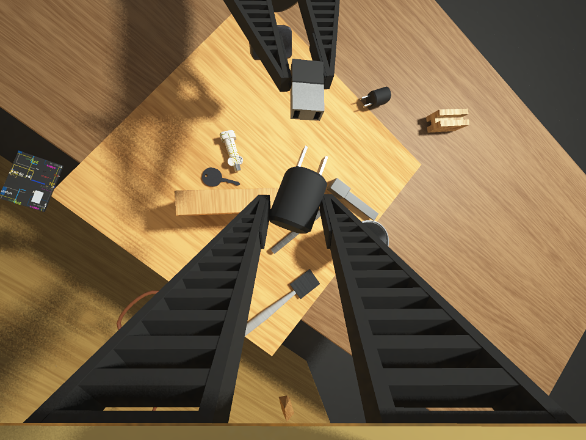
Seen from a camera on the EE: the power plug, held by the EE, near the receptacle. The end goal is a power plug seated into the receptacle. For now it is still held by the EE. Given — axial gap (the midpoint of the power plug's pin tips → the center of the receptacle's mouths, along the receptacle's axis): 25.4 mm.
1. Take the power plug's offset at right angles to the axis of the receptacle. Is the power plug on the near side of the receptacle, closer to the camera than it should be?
Yes

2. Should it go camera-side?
No.

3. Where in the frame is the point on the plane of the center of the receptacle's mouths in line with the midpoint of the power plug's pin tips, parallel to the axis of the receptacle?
[314, 110]

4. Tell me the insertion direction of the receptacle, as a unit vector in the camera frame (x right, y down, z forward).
[-0.01, -1.00, 0.09]

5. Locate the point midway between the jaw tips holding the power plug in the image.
[295, 202]

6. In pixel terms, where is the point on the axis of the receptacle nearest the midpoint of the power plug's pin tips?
[307, 156]

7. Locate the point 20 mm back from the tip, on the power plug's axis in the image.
[303, 184]

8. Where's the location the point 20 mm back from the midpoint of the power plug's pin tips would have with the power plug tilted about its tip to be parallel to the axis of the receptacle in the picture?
[315, 187]

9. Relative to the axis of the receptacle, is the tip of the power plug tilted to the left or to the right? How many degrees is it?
20° right

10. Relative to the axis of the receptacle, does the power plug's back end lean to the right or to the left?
left

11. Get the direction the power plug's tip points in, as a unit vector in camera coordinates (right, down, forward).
[0.34, -0.93, 0.15]

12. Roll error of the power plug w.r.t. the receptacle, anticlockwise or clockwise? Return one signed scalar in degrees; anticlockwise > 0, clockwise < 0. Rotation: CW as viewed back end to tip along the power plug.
-7

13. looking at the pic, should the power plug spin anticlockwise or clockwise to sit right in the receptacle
anticlockwise

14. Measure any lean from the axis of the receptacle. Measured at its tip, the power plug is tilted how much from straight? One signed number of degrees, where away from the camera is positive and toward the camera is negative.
+6°

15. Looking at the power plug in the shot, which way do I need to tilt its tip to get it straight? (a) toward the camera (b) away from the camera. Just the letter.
a

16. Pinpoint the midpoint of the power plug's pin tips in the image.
[315, 152]

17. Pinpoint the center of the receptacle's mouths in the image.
[306, 115]

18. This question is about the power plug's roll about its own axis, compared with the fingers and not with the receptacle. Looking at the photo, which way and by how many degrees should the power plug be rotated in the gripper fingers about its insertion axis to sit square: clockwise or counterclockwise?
counterclockwise, 16°

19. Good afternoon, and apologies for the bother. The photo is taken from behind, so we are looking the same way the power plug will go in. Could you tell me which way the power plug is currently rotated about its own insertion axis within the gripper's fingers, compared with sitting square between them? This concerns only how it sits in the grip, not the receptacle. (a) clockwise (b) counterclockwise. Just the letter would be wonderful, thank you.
a
